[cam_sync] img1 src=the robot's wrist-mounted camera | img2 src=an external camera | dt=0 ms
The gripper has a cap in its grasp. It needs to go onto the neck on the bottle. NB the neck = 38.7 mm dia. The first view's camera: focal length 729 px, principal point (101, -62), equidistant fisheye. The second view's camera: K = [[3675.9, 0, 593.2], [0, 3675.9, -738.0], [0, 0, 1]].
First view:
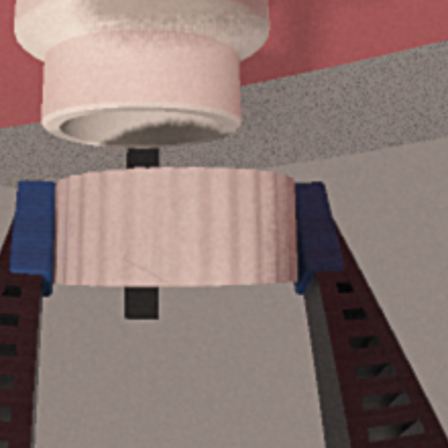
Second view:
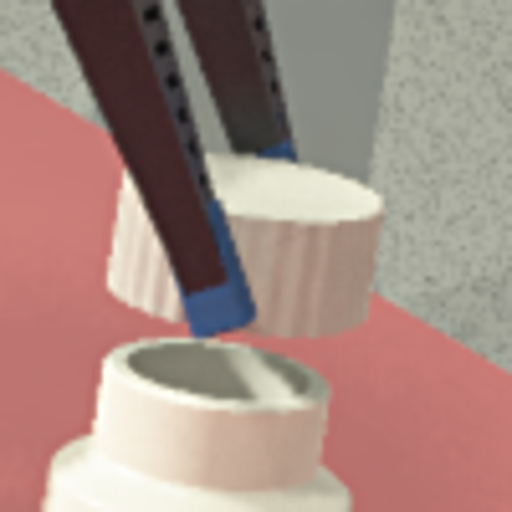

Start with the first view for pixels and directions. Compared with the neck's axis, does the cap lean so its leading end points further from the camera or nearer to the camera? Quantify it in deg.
0°
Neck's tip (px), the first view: (141, 130)
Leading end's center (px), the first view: (175, 186)
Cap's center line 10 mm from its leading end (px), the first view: (175, 237)
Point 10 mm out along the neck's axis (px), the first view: (141, 180)
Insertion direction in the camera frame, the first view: [0.02, -0.89, 0.46]
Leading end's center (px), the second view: (237, 298)
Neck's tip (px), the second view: (218, 371)
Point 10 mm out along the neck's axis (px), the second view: (227, 312)
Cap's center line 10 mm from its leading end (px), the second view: (246, 240)
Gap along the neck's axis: 11.0 mm
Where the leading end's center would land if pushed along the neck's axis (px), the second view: (227, 362)
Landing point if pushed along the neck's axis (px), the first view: (175, 130)
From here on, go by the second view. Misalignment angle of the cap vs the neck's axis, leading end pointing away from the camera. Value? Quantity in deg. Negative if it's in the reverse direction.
0
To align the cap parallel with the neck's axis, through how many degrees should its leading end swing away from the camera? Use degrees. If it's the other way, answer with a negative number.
0
